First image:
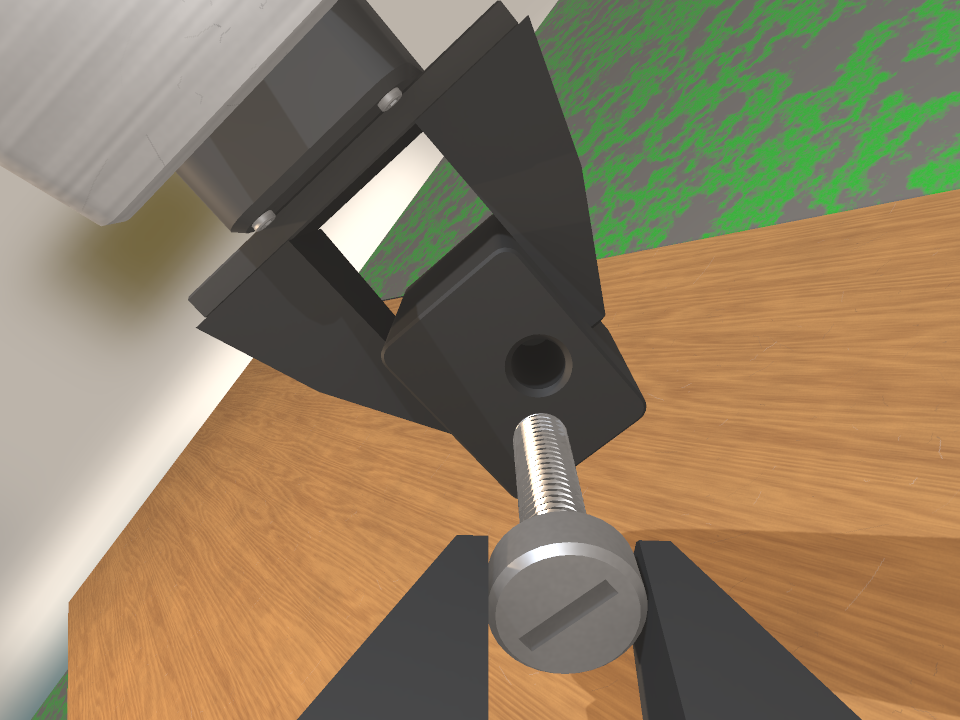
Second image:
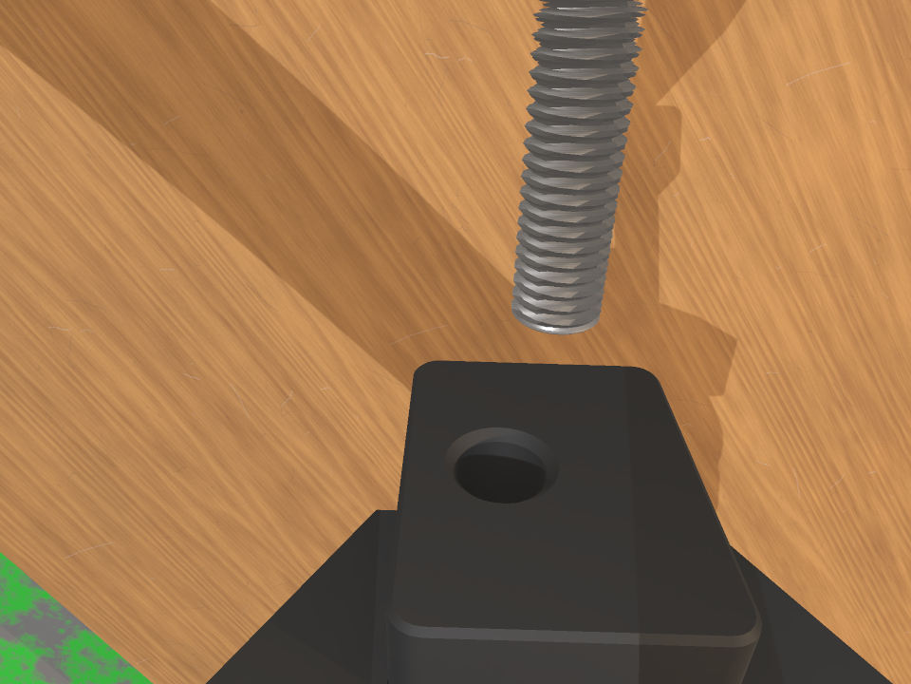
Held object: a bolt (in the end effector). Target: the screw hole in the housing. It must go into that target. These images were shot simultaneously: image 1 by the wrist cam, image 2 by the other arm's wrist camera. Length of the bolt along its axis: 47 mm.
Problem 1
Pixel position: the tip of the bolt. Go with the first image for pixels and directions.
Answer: x=540, y=436

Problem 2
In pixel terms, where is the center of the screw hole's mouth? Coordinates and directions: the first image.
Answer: x=538, y=366

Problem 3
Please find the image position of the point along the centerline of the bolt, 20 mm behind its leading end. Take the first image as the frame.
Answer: x=549, y=495

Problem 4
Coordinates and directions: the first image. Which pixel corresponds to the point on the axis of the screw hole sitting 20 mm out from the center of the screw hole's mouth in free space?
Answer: x=546, y=407

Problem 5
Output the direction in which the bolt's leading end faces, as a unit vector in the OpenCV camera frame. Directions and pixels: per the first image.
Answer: [0.01, -0.34, 0.94]

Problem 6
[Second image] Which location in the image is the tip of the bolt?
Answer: x=555, y=313

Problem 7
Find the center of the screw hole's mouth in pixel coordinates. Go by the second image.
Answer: x=501, y=462

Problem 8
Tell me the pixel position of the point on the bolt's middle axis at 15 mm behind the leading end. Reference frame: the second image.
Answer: x=570, y=180

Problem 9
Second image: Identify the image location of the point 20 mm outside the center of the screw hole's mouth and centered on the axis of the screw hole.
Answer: x=513, y=311

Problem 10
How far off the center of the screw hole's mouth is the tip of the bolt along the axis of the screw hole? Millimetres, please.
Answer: 17 mm

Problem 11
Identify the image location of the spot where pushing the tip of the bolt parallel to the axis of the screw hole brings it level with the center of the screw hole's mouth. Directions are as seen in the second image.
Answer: x=540, y=438

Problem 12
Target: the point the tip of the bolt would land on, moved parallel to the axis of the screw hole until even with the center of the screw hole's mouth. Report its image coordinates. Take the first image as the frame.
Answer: x=534, y=398

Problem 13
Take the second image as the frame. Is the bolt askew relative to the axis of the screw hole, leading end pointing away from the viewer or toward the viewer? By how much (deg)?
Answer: 0°

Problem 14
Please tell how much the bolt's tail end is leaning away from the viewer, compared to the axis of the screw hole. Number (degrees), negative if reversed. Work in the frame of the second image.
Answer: 0

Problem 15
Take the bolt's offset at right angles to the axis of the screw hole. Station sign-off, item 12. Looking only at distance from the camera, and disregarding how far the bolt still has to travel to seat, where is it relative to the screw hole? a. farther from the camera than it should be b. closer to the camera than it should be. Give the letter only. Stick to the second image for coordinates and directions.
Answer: a

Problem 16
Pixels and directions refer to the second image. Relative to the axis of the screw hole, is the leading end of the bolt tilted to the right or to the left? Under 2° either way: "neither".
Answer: neither

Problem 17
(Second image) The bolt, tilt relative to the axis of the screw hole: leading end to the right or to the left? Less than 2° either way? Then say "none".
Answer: none

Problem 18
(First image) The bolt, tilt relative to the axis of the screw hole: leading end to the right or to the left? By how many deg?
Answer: 0°
